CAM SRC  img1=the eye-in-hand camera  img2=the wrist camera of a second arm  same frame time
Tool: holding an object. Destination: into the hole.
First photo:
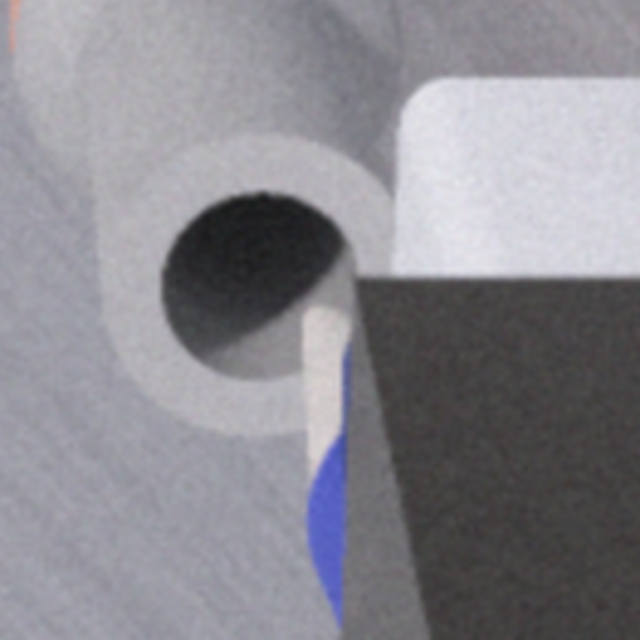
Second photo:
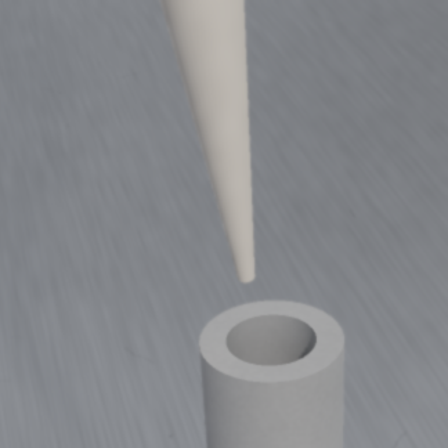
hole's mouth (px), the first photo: (260, 287)
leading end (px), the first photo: (321, 323)
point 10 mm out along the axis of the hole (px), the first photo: (272, 344)
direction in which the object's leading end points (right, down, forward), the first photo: [-0.02, -0.10, 1.00]
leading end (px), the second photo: (246, 276)
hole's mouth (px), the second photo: (271, 339)
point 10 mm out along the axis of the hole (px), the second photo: (268, 270)
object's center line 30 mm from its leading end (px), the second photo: (211, 56)
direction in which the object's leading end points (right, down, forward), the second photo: [0.19, 0.71, 0.67]
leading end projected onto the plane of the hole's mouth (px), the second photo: (248, 338)
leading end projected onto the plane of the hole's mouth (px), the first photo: (307, 273)

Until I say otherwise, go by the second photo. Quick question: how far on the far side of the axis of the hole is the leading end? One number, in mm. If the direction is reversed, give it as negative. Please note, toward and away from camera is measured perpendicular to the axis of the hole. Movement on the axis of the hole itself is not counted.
+1

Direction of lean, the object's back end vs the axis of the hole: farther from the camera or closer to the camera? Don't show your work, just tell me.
closer

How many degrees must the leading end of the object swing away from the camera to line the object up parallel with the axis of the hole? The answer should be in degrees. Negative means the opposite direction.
-8

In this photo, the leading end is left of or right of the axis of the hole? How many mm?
left, 3 mm

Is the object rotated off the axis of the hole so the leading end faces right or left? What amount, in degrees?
right, 5 degrees

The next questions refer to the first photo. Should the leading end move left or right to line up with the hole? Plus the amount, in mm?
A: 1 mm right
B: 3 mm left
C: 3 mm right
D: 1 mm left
B

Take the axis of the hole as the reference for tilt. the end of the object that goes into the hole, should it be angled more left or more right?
right

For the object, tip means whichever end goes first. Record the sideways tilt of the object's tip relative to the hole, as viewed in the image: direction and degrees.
Left, 3°
